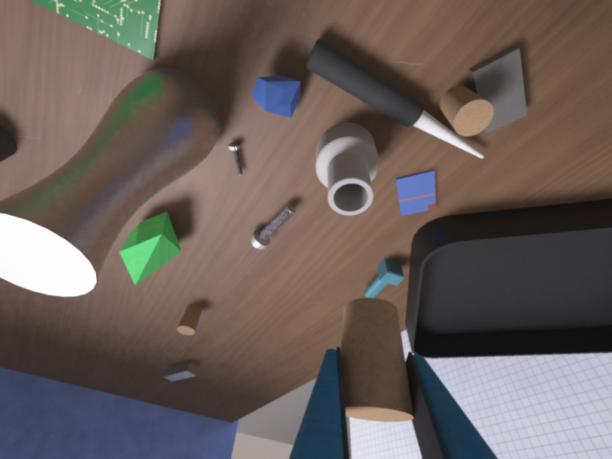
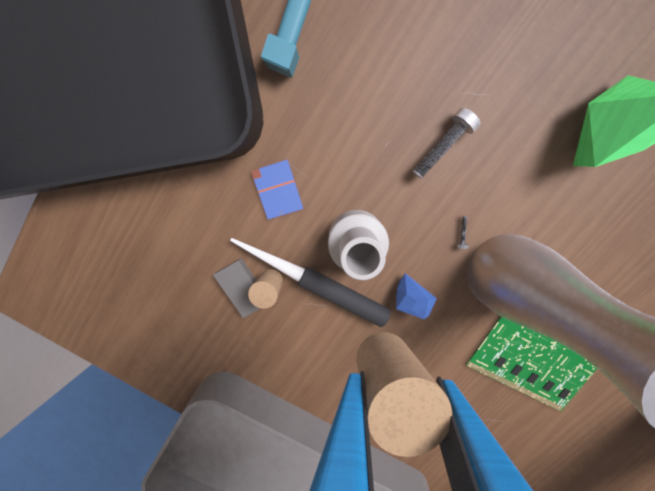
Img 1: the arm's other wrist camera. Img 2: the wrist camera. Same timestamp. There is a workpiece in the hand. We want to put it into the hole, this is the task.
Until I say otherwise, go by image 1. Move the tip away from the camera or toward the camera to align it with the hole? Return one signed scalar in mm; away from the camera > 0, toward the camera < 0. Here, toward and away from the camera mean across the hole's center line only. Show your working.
Image 1: tip at (370, 310), hole at (350, 198)
Image 2: tip at (382, 357), hole at (363, 259)
Let g be the gap along the axis, d the offset away from image 1's camera, and s the offset to the right in image 1
s ≈ 2.0 mm
In image 1 it looks 33.6 mm out along the axis: 0.58 g + 0.81 d - 0.01 s = 33.6
In image 2 it looks 29.1 mm out along the axis: 0.3 g - 0.95 d - 0.12 s = 29.1
Solving: g = 70.2 mm, d = -8.7 mm
Final answer: 8.7
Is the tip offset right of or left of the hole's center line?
Right
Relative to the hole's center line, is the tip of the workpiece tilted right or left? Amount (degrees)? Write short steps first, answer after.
Tip at (370, 310)
20 mm back along its center line: (373, 384)
If it were straight, that would be at (379, 381)
The difference has a component of 6.9 px left
At about 4.12 px/mm, that's 6.9 / 4.12 = 1.7 mm
Its back end leans asin(1.7 / 20) = 5° that way, so its tip points right
Final answer: 5 degrees right
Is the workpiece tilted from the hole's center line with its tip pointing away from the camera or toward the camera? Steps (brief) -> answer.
If it were straight, the workpiece would be seen about 57° from end-on
It's seen about 64° from end-on
Its back end leans 64 - 57 = 7° away from the camera, so its tip points toward the camera
Final answer: Toward
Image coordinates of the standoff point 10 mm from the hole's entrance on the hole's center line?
(352, 210)
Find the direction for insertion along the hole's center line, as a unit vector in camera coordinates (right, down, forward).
[0.05, -0.66, 0.75]
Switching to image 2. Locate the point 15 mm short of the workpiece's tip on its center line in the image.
(395, 386)
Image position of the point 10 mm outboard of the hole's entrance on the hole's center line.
(365, 265)
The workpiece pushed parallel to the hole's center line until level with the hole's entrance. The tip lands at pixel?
(362, 276)
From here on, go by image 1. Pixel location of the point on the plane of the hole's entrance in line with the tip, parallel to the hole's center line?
(352, 182)
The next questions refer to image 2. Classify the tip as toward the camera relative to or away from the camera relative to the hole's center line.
Away
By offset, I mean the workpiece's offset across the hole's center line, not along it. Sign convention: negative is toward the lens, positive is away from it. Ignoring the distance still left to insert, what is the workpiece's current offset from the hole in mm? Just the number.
8.6
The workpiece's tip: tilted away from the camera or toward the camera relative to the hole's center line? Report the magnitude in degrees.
7 degrees away
